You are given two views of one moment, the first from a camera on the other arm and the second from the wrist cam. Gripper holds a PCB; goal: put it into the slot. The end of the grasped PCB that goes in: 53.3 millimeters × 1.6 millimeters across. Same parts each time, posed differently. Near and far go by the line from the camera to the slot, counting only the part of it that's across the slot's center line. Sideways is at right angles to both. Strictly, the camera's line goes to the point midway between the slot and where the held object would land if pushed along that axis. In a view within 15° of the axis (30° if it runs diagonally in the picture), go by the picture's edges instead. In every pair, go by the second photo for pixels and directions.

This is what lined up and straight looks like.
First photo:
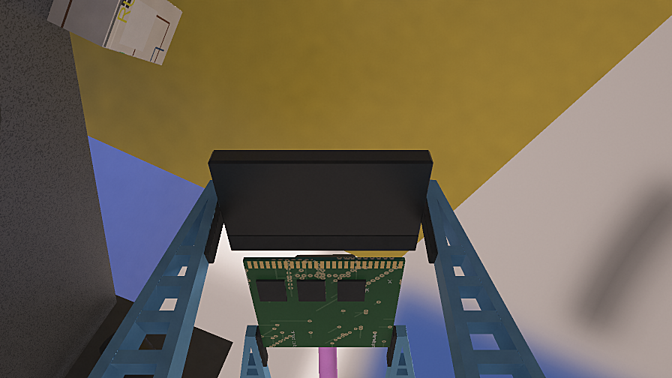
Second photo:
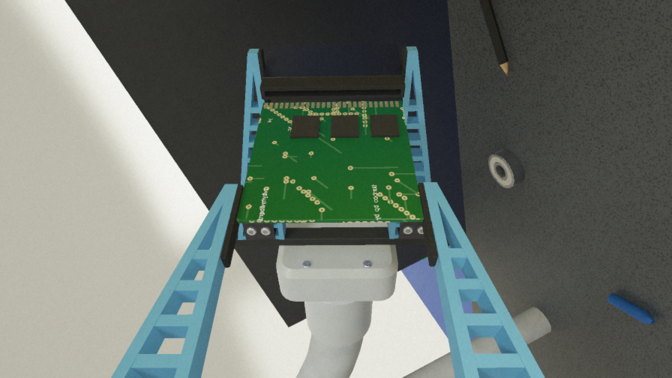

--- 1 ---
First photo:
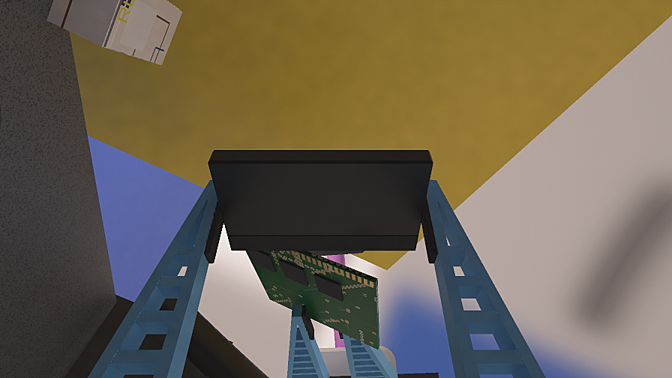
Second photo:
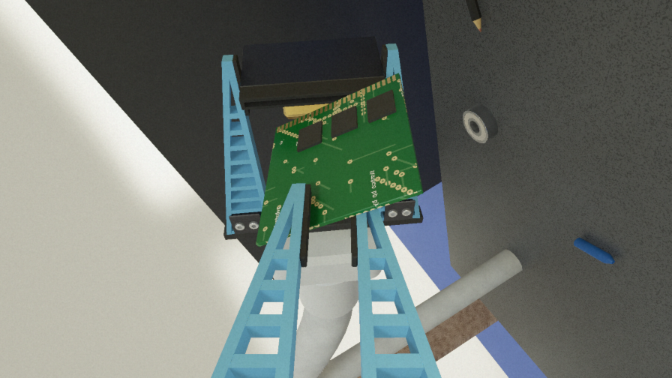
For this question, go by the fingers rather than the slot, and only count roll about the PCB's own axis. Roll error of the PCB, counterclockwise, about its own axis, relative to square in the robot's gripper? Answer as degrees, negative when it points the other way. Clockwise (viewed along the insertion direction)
+27

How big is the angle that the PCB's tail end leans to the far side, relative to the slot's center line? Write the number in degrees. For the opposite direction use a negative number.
-8

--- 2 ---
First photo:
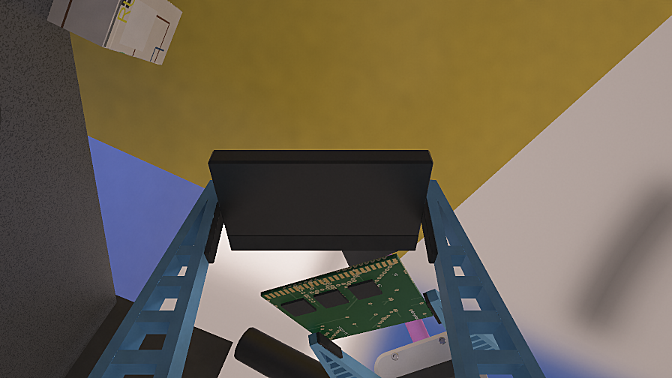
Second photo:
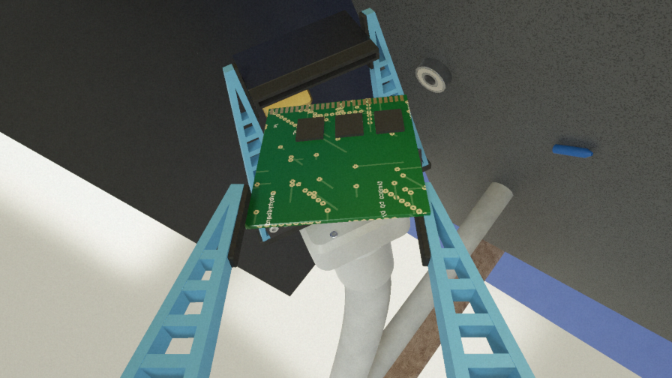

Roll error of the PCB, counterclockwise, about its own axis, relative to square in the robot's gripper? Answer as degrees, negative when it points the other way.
+6

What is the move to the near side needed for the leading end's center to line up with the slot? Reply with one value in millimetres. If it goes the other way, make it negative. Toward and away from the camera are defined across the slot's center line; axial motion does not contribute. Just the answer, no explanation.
-3

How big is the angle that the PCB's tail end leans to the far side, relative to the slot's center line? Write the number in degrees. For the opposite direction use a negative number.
-16

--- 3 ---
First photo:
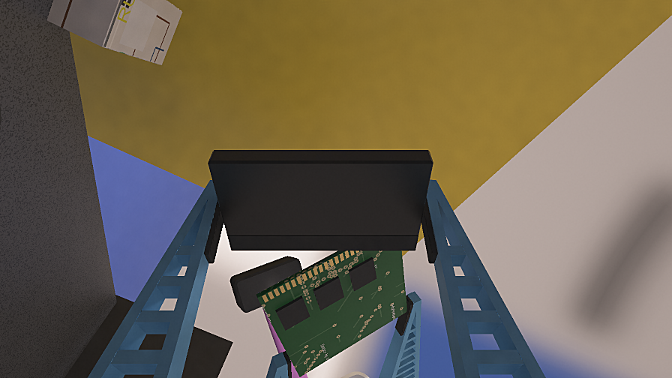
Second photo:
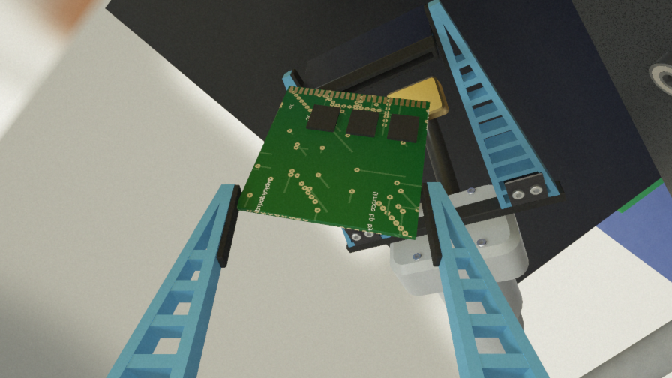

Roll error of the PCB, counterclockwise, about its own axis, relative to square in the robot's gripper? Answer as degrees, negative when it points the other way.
+1

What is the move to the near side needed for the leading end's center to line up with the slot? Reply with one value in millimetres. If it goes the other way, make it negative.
0

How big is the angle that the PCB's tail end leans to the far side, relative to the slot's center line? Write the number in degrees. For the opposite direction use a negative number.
+4

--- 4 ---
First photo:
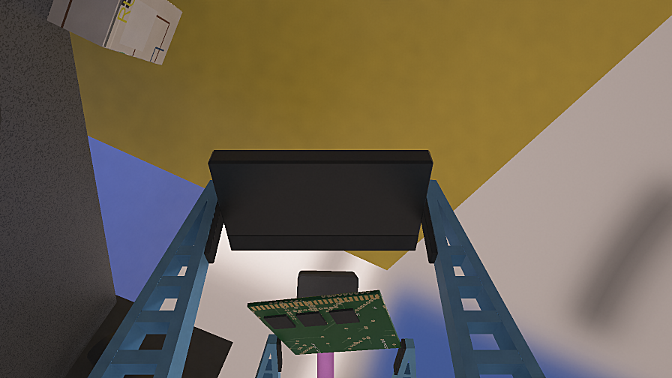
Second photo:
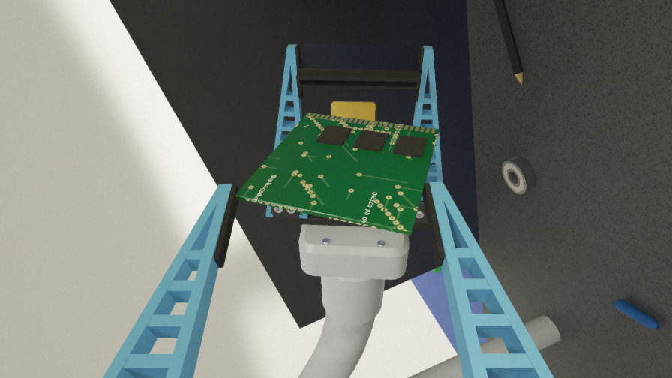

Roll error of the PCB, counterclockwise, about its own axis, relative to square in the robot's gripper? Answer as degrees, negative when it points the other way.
+1

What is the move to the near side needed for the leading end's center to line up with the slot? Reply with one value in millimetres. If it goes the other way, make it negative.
-4

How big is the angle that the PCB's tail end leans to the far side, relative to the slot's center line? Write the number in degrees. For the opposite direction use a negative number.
-8

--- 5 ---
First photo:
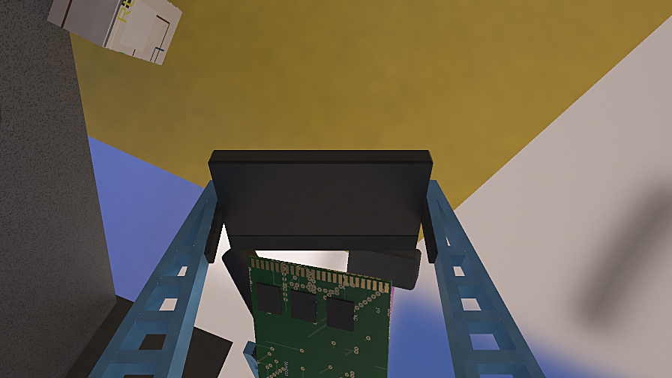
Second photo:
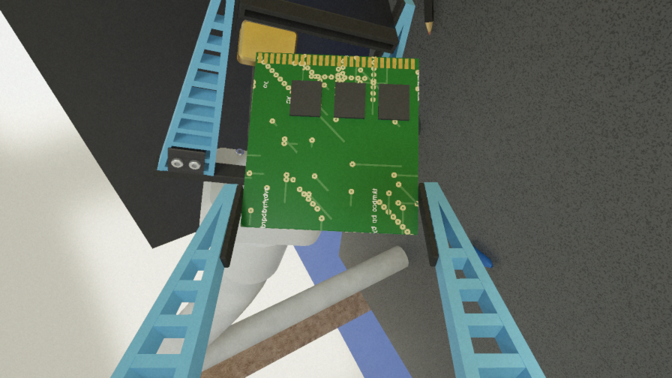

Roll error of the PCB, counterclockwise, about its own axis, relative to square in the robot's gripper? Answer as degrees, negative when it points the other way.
-1

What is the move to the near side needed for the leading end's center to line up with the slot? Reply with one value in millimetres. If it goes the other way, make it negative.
-1

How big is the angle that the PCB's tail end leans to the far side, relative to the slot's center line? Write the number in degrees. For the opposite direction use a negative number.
+20
